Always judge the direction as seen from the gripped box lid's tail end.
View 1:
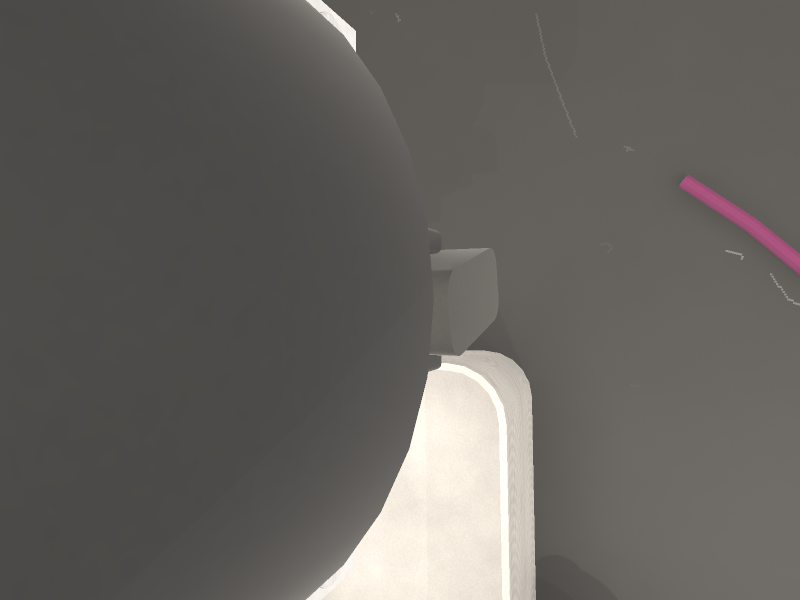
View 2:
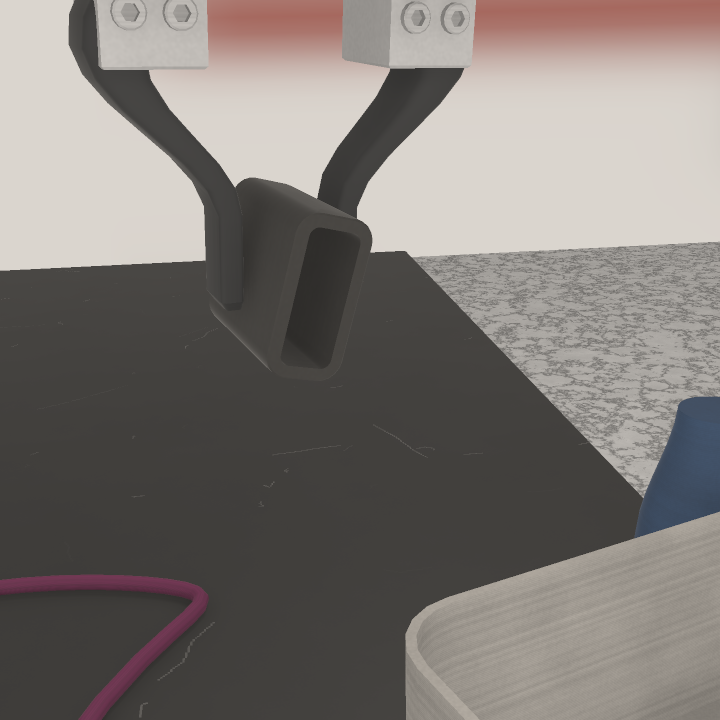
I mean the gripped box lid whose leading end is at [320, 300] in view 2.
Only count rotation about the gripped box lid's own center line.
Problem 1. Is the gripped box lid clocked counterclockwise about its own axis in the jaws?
Yes
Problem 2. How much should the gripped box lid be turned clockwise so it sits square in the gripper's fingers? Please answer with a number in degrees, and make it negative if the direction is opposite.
14
